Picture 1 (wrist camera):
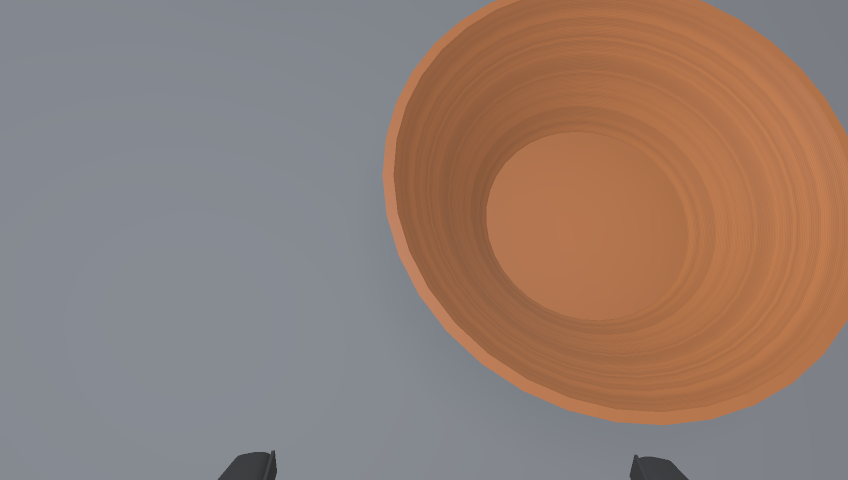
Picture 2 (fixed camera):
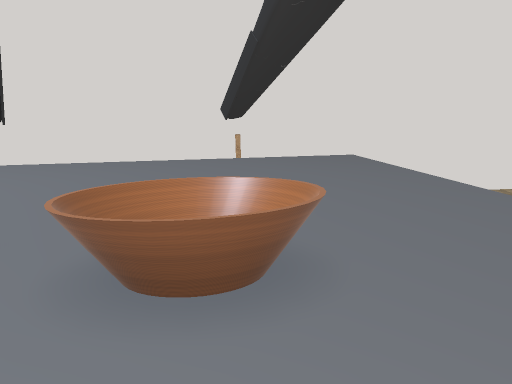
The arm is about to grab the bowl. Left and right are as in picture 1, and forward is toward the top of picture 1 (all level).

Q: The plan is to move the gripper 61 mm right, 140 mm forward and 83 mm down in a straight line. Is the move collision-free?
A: No.
